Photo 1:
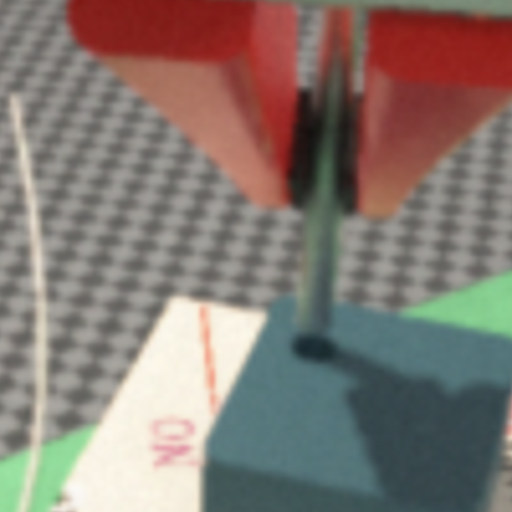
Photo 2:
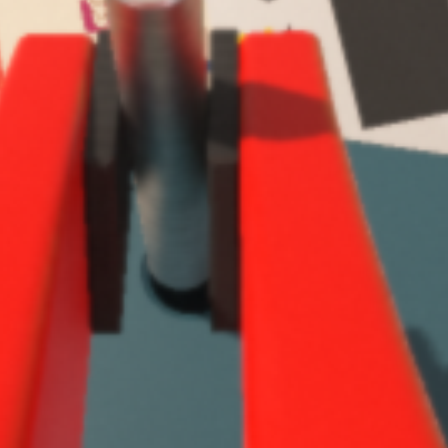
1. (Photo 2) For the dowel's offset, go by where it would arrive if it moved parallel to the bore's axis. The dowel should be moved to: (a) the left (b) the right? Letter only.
b
